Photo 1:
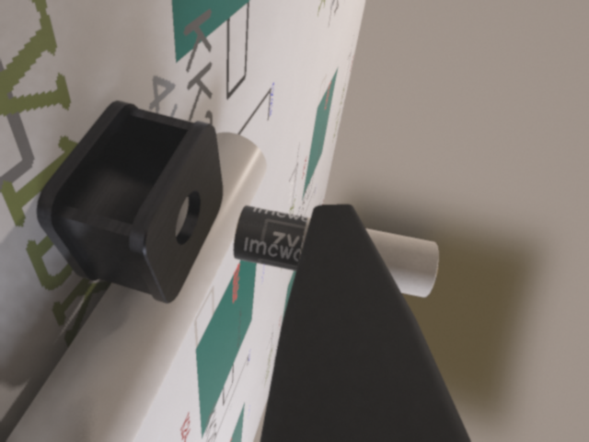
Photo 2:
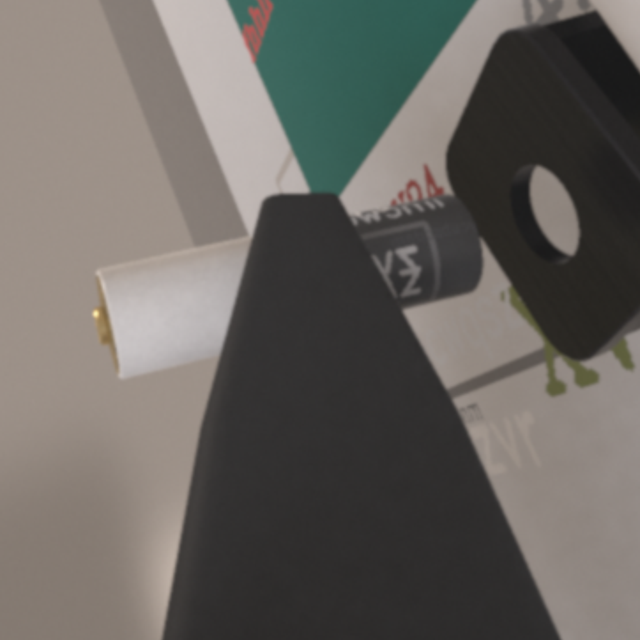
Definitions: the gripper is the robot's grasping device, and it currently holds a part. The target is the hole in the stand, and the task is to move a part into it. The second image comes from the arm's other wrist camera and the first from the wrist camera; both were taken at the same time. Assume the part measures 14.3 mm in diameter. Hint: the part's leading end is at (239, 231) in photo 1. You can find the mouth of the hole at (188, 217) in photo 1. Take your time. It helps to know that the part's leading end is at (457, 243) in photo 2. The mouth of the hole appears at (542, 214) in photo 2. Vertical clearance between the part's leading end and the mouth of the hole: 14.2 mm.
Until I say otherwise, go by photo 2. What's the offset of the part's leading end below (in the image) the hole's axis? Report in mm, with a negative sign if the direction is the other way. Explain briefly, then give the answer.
Tip at (457, 243), hole at (542, 214)
Gap along the axis ≈ 14.2 mm
Pushed straight in, it lands at (542, 213)
Its miss has a component of 1.4 px up in the image
Scale that way ≈ 6.99 px/mm
Offset = 1.4 / 6.99 = 0.2 mm
So: -0.2
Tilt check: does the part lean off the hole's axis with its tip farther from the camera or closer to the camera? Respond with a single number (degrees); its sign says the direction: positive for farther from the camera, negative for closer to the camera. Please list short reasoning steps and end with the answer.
If it were straight, the part would be seen about 62° from end-on
It's seen about 63° from end-on
Its rear end leans 63 - 62 = 1° farther from the camera, so its tip points closer to the camera
So: -1
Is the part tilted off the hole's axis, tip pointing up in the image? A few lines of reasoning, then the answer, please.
Tip at (457, 243)
50 mm back along its center line: (106, 324)
If it were straight, that would be at (118, 363)
The difference has a component of 40.9 px up in the image
At about 7.91 px/mm, that's 40.9 / 7.91 = 5.2 mm
Its rear end leans asin(5.2 / 50) = 6° that way, so its tip points down in the image
So: No
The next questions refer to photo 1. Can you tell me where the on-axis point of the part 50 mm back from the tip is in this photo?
(430, 269)
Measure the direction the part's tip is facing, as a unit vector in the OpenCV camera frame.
[-0.98, -0.19, 0.05]
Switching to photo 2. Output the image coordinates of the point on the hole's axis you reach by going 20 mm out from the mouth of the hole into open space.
(422, 257)
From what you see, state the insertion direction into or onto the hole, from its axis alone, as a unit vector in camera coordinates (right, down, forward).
[0.92, -0.30, 0.24]
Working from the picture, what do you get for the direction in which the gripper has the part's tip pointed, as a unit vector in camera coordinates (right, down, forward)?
[0.96, -0.20, 0.21]
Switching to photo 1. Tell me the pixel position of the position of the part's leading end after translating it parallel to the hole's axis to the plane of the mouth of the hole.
(189, 217)
